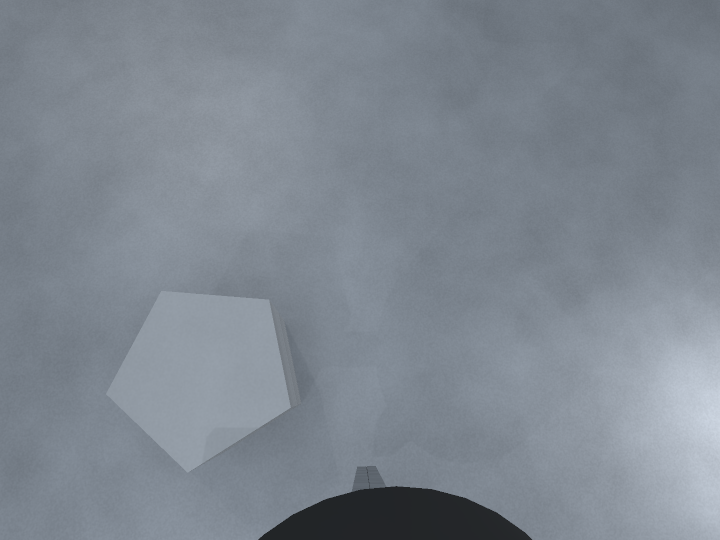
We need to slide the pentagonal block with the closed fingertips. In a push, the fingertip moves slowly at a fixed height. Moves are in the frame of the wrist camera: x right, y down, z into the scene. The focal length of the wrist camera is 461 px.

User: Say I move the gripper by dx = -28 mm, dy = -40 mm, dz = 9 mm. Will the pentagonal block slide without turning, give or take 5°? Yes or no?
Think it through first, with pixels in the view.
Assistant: The push goes from (366, 479) to (282, 351).
In the view, it goes mostly up.
The center of mass is at (221, 373).
The push's line passes right of the center of mass.
Pushing up, right of the center of mass, turns it counterclockwise.
Answer: No
